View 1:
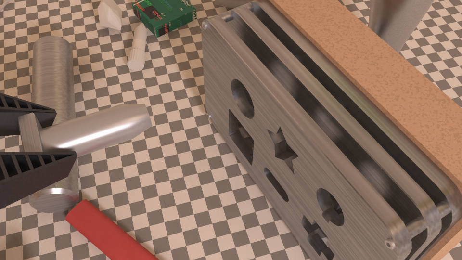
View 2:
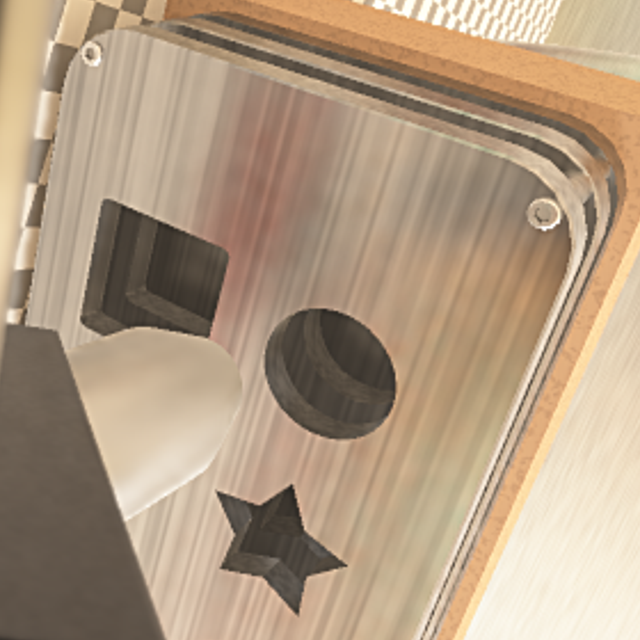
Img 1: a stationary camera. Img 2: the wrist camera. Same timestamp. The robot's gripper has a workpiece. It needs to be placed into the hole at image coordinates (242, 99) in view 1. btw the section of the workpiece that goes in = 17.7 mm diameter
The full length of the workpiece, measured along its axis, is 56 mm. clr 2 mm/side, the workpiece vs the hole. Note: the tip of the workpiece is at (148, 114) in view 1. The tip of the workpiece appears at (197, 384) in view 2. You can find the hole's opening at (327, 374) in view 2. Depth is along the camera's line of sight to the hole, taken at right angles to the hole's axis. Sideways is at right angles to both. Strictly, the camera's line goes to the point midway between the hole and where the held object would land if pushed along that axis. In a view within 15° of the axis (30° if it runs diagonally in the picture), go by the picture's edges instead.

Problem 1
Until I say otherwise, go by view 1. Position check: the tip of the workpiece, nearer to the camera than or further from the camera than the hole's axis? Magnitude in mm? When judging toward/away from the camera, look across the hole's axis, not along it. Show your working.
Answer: View 1: tip at (148, 114), hole at (242, 99)
View 2: tip at (197, 384), hole at (327, 374)
Let g be the gap along the axis, d the offset away from view 1's camera, and s the offset downward in view 1
s ≈ -12.2 mm
In view 1 it looks 45.0 mm out along the axis: 0.93 g + 0.36 d + 0.01 s = 45.0
In view 2 it looks -8.7 mm across the axis (down is positive): -0.99 d - 0.16 s = -8.7
Solving: g = 44.4 mm, d = 10.8 mm
Answer: Further, 10.8 mm
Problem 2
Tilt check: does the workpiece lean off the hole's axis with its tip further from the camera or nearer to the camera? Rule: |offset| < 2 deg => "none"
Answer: Nearer
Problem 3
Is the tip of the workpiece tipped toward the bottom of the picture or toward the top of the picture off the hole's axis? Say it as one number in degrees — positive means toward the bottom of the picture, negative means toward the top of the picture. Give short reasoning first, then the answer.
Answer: Tip at (148, 114)
50 mm back along its center line: (44, 148)
If it were straight, that would be at (47, 159)
The difference has a component of 12.3 px toward the top of the picture
At about 2.2 px/mm, that's 12.3 / 2.2 = 5.6 mm
Its rear end leans asin(5.6 / 50) = 6° that way, so its tip points toward the bottom of the picture
Answer: 6
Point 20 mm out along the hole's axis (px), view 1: (207, 115)
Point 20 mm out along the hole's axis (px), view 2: (269, 424)
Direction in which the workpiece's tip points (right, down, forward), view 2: [0.58, -0.14, 0.80]
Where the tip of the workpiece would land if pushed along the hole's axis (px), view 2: (347, 279)
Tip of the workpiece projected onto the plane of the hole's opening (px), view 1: (225, 80)
